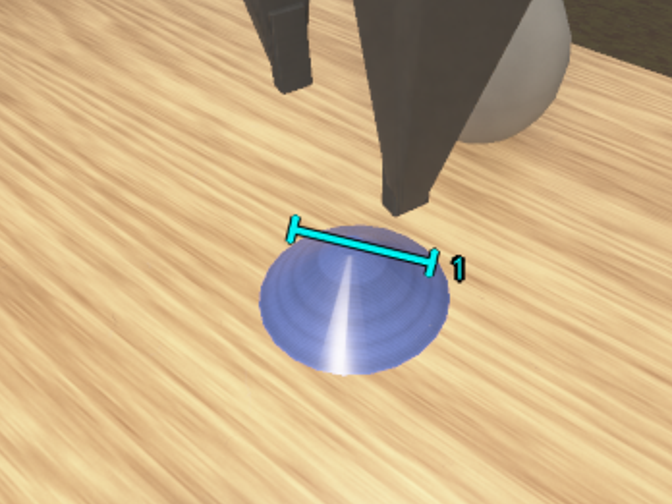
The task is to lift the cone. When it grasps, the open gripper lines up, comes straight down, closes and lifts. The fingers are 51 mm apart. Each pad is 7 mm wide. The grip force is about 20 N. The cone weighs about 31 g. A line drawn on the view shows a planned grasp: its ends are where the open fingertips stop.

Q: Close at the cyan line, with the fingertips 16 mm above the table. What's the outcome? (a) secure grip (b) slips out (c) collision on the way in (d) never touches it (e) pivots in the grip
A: b
